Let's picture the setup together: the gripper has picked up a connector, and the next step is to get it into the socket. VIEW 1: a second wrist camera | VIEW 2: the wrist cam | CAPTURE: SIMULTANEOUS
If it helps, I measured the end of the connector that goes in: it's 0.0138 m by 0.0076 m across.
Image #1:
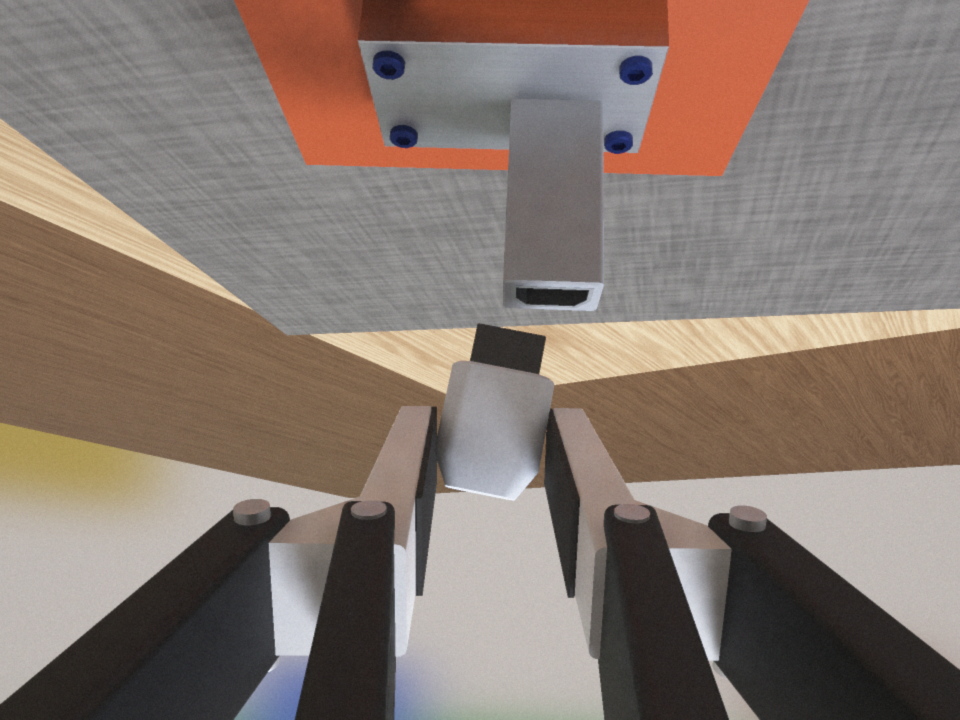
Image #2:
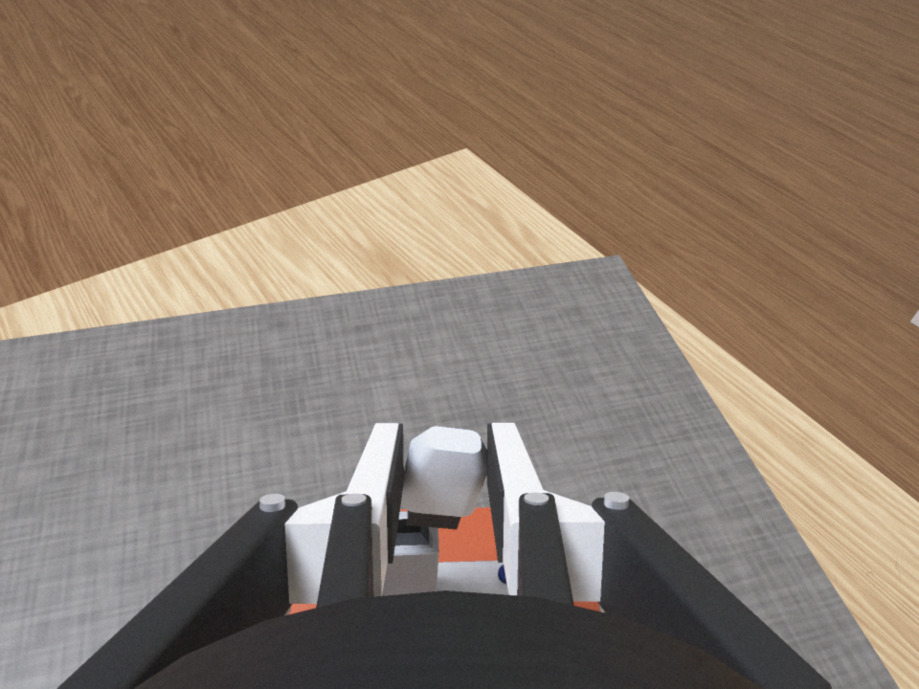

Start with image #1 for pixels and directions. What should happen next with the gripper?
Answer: Tilt the connector's tail end 9° right and 5° closer to the camera, pivoting on its tip. Twist it 2° counterclockwise, as seen from its tail end. Move the connector 8 mm right. Then push it straight in.
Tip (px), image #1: (511, 334)
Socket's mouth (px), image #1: (551, 297)
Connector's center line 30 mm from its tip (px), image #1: (482, 481)
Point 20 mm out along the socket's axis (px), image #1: (549, 390)
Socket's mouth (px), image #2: (403, 532)
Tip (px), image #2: (432, 516)
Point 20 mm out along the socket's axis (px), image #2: (403, 494)
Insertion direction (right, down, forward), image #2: [-0.05, 0.69, 0.73]
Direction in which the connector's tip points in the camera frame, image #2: [-0.19, 0.74, 0.64]
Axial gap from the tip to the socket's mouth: 8 mm
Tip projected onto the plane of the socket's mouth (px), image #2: (431, 531)
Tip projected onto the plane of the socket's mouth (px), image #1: (512, 295)

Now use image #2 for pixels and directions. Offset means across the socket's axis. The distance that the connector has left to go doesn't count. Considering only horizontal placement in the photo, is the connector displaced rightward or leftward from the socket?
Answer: It's displaced rightward.

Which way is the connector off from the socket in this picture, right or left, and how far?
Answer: Right, 8 mm
